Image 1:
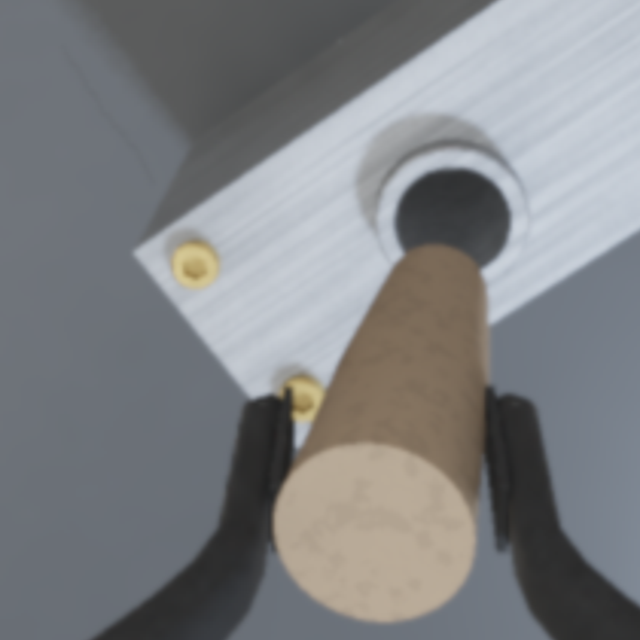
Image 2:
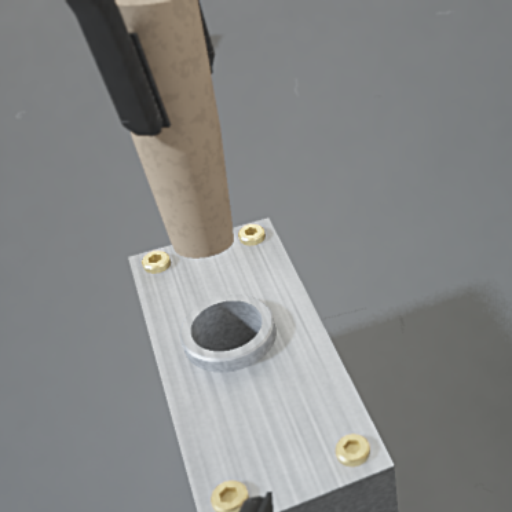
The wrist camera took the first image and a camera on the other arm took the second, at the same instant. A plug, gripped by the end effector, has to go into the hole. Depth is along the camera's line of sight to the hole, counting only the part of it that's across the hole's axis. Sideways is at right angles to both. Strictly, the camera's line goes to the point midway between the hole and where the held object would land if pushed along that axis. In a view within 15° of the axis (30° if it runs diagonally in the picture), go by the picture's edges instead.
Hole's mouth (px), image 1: (452, 222)
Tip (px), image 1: (436, 293)
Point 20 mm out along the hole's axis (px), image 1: (461, 289)
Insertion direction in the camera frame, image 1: [0.00, -0.25, 0.97]
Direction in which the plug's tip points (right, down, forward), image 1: [0.14, -0.27, 0.95]
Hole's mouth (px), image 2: (226, 325)
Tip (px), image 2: (204, 242)
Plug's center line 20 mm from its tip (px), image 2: (178, 137)
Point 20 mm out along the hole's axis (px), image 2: (201, 247)
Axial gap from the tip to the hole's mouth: 19.1 mm
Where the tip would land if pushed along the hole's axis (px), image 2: (227, 315)
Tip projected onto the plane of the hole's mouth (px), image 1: (431, 229)
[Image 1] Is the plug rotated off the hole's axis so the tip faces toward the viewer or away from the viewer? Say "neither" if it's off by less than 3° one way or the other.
neither
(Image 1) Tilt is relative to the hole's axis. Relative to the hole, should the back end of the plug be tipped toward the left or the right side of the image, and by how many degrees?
Toward the right side, 8 degrees
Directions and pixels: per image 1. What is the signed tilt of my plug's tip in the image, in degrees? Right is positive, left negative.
8°
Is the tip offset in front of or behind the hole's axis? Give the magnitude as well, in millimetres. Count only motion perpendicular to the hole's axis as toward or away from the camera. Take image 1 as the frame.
0.6 mm behind
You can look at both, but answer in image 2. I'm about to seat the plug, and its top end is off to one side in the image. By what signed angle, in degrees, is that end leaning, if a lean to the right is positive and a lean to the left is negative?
3°
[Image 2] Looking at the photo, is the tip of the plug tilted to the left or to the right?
To the left.
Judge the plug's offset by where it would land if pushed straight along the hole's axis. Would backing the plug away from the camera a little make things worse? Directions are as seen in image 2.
Yes
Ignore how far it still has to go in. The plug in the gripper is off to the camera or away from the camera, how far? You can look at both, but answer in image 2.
Away from the camera, 2.6 mm.
